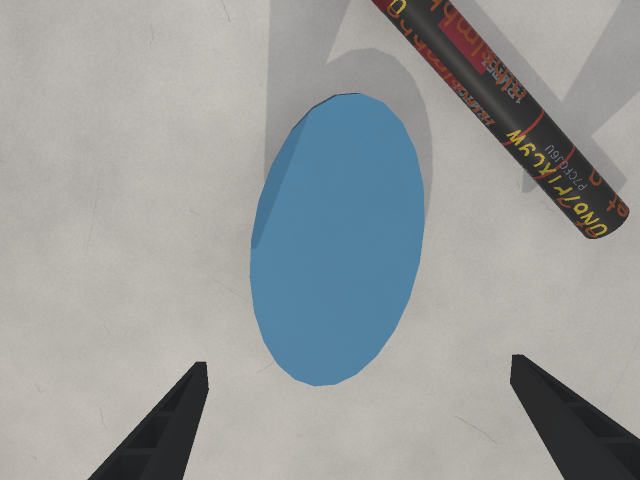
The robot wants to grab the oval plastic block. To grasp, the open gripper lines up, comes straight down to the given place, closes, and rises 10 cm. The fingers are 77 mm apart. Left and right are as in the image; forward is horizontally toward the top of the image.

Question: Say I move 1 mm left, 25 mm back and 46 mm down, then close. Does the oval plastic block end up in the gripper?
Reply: No.

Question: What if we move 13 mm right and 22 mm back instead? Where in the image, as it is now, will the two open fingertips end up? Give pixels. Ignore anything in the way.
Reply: (262, 449) and (552, 443)
